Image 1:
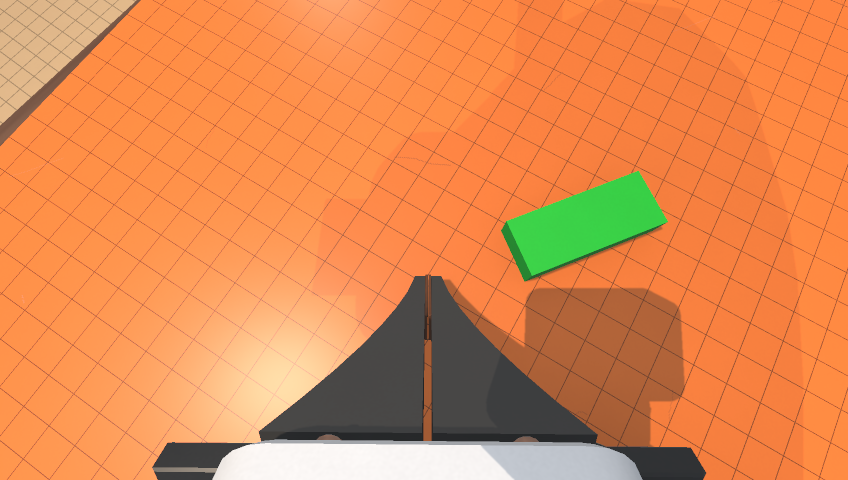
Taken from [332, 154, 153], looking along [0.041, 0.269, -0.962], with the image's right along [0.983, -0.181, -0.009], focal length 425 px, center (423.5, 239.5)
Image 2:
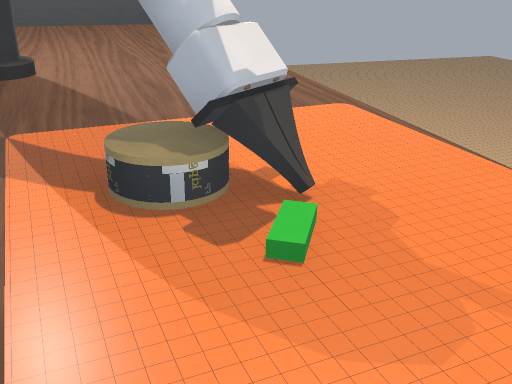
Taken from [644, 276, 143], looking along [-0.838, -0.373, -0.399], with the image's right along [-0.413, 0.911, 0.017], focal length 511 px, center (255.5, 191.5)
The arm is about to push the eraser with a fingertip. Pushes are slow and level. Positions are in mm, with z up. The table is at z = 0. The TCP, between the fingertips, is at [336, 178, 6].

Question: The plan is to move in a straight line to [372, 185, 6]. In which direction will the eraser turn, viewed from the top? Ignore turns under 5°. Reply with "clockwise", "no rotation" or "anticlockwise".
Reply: no rotation
